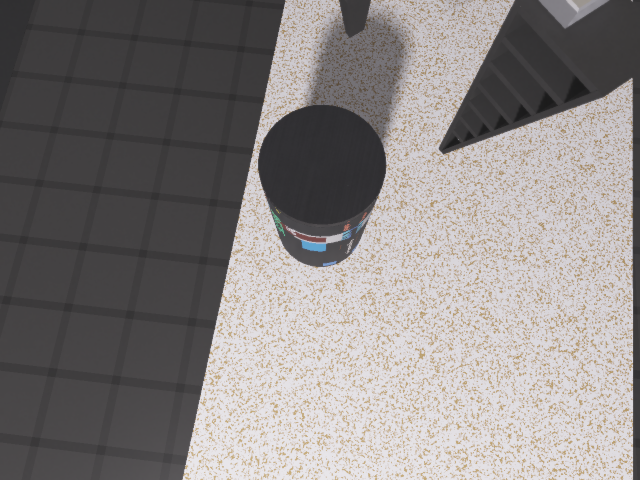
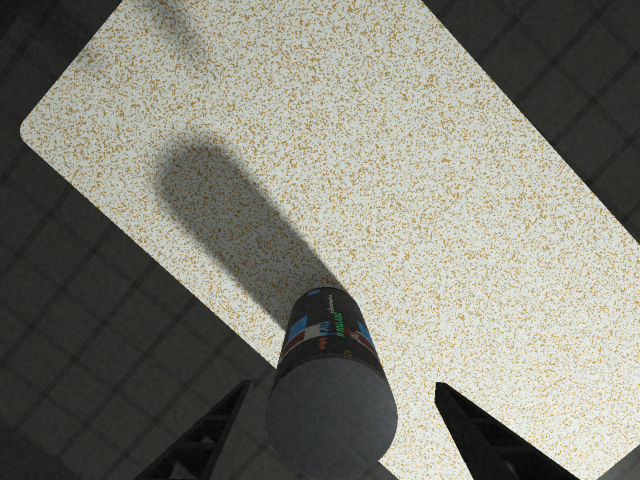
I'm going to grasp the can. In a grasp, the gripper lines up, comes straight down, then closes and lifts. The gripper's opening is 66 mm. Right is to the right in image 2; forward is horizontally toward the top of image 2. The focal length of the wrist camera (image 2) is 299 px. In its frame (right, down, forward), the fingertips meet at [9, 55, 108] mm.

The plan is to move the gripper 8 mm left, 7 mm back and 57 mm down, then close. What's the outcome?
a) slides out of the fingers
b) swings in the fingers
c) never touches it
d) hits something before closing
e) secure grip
a

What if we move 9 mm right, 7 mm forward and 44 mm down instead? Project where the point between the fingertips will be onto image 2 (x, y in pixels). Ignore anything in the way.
[355, 323]

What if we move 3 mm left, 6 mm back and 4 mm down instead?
[333, 400]
